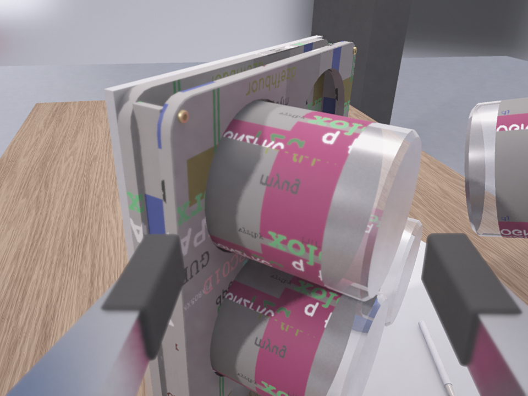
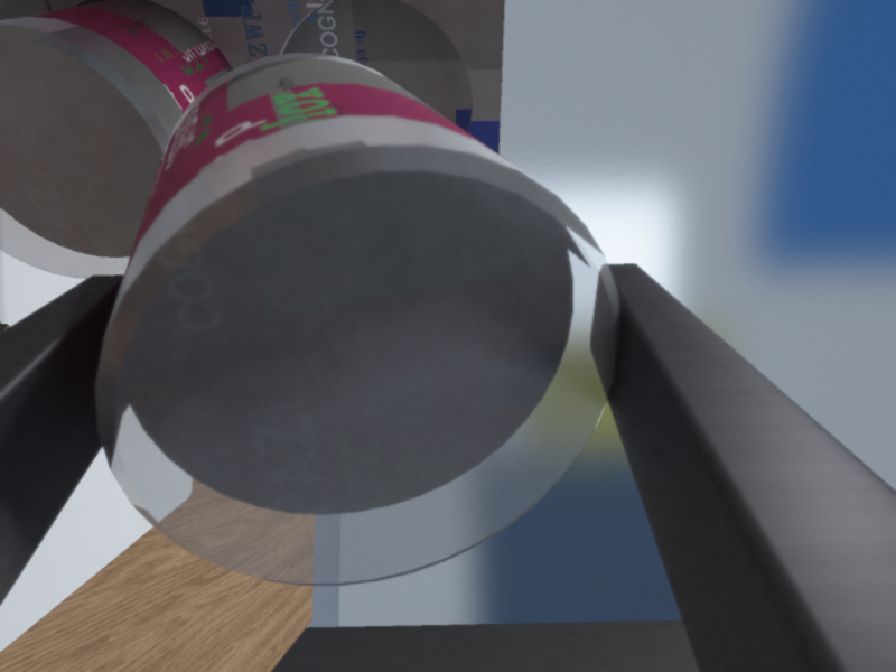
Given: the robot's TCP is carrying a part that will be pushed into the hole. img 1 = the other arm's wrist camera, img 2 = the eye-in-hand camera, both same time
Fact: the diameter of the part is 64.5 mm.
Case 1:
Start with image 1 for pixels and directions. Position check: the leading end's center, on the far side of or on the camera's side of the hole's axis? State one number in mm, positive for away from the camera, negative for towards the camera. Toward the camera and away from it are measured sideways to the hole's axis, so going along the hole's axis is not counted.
4.6

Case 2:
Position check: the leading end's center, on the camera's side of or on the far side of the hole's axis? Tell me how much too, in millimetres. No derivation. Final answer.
Far side, 4.6 mm

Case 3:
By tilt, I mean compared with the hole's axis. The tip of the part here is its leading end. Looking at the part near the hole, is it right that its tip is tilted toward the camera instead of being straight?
No

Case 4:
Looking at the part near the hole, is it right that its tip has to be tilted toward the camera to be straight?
Yes

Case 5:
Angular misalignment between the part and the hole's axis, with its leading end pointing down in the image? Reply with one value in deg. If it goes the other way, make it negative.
16

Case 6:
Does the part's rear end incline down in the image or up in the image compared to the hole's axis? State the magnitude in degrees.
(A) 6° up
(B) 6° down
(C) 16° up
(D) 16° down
C

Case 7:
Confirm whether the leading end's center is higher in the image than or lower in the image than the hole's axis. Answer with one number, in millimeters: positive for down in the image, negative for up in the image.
3.9

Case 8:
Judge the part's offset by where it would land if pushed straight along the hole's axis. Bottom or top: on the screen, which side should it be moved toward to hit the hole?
top
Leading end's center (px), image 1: [476, 170]
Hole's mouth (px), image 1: [322, 129]
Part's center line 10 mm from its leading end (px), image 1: [499, 169]
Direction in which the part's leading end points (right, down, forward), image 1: [-0.82, 0.00, 0.58]
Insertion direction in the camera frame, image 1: [-0.86, -0.26, 0.43]
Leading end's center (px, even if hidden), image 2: [316, 207]
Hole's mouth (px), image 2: [373, 108]
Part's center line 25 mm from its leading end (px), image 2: [332, 249]
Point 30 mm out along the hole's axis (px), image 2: [363, 132]
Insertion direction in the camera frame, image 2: [-0.02, -0.56, 0.83]
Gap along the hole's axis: 81.2 mm
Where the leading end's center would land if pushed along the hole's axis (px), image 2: [358, 117]
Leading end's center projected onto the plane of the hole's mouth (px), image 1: [323, 137]

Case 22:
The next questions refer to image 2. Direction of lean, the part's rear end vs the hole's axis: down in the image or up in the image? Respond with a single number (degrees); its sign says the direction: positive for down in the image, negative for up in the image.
-2

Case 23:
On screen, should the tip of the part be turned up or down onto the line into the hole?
up
